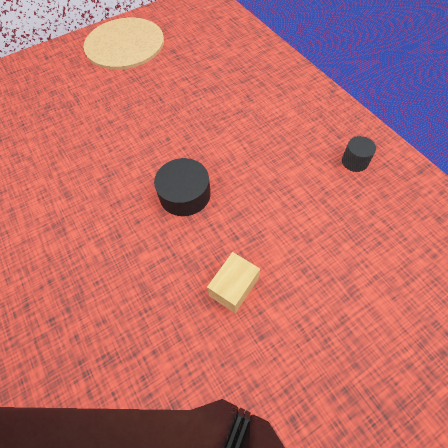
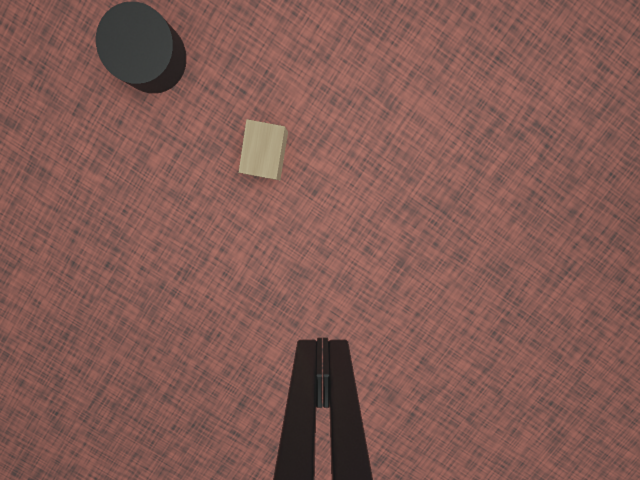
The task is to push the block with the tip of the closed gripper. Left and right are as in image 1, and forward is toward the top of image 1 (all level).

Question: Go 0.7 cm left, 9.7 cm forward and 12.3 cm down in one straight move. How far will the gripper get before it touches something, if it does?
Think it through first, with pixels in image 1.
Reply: Path of the gripper's tip: [238, 427] to [226, 276]
Height above the table: 12.9 cm to 0.6 cm
After 13.8 cm, a finger hits the block at [226, 292].
Answer: About 13.8 cm
